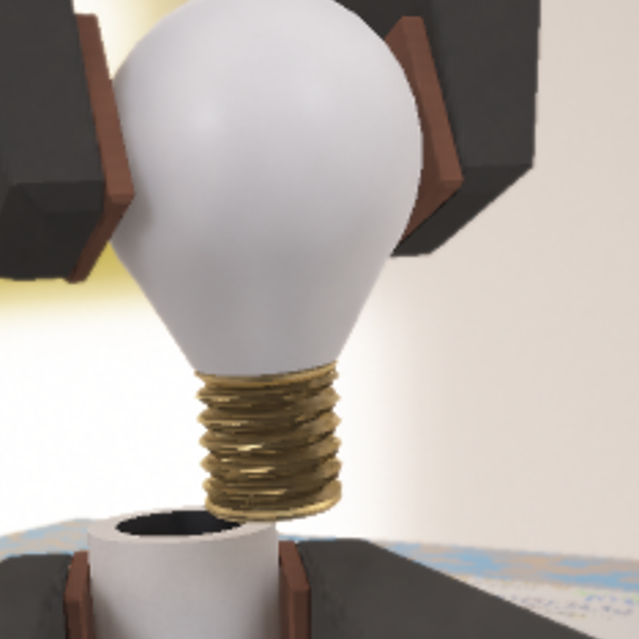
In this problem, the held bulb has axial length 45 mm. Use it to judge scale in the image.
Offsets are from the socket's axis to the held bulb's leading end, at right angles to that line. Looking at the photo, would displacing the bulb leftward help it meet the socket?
Yes

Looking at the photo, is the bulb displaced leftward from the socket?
No

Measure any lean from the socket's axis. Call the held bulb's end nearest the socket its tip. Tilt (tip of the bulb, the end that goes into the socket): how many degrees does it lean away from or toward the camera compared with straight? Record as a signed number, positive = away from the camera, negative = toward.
7°

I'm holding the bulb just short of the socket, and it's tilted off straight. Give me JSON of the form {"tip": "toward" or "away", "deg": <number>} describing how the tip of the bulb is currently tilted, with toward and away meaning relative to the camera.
{"tip": "away", "deg": 7}

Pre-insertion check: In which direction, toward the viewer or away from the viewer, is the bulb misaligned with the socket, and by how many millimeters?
Toward the viewer, 15 mm

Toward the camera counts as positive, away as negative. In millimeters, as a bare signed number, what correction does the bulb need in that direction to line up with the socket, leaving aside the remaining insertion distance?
-15

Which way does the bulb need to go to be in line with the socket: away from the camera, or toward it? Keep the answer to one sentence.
It needs to go away from the camera.
